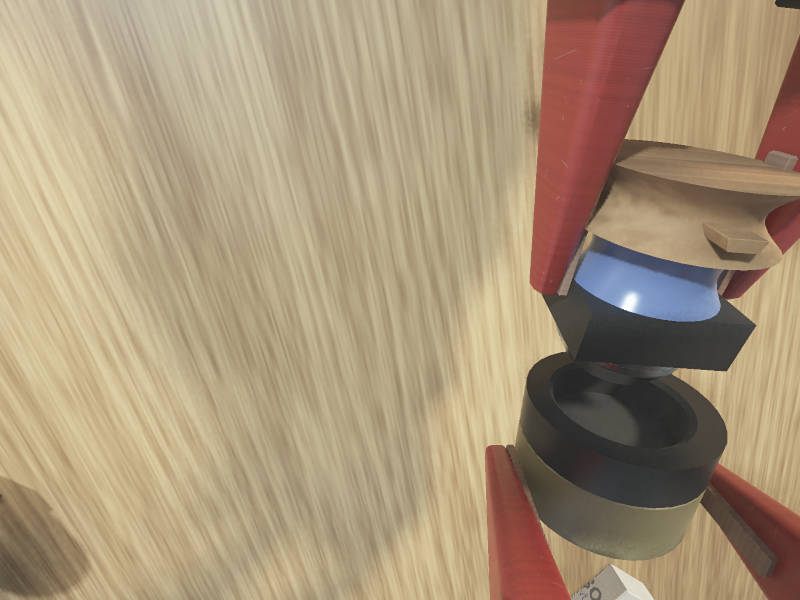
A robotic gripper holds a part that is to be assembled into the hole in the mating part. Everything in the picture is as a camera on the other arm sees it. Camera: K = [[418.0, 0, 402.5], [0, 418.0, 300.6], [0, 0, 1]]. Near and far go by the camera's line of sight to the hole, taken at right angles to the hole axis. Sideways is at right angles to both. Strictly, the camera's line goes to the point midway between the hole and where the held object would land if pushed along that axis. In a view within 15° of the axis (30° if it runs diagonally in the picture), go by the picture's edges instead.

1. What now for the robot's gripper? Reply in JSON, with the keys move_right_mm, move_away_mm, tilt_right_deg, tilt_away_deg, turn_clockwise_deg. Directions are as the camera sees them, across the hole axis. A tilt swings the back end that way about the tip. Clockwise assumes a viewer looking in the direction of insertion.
{"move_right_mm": 4.1, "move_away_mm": -8.7, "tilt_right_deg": -6, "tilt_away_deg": 4, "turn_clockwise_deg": 0}
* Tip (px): [608, 355]
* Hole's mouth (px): [618, 398]
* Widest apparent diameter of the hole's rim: 144 px
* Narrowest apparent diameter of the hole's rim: 69 px
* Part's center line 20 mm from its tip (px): [642, 275]
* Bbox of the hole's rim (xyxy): [554, 363, 691, 444]
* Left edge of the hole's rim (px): [555, 378]
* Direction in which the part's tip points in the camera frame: [-0.08, 0.84, 0.53]
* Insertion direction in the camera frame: [-0.02, 0.90, 0.43]
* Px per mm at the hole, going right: 5.6
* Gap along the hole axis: 4.2 mm
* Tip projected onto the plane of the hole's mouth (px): [603, 371]
